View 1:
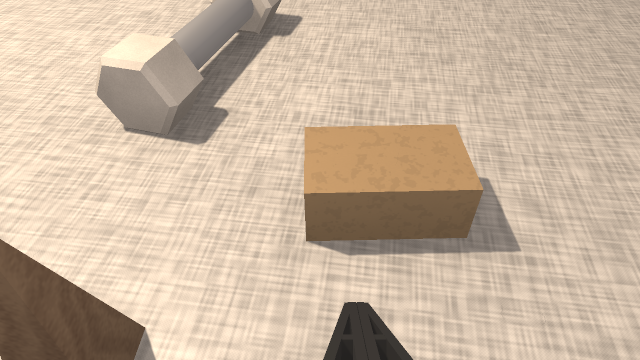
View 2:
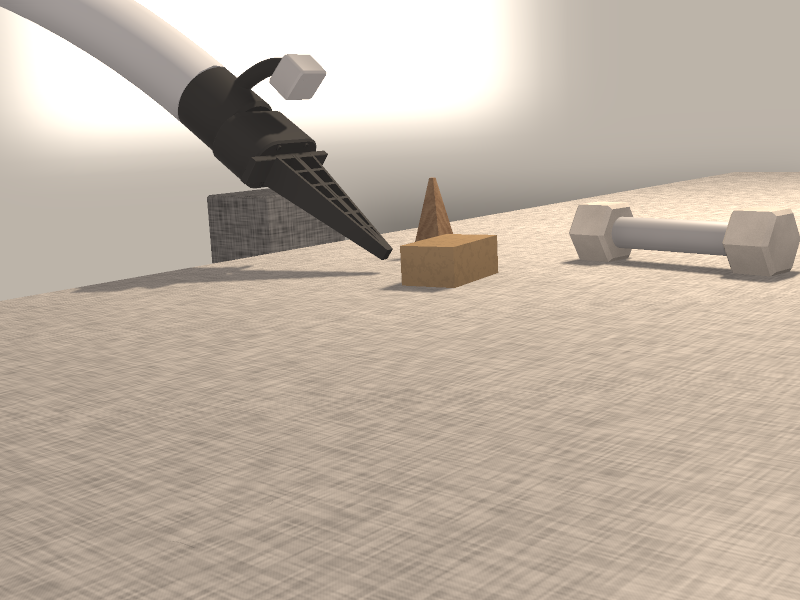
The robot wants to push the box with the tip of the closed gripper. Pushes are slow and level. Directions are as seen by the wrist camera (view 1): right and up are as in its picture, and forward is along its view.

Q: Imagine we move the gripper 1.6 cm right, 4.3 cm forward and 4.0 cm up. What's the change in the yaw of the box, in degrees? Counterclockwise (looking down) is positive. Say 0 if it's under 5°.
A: 0

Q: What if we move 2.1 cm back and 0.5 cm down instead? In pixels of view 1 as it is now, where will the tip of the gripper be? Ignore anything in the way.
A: [362, 357]

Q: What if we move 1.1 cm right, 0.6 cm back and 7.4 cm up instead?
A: [392, 85]
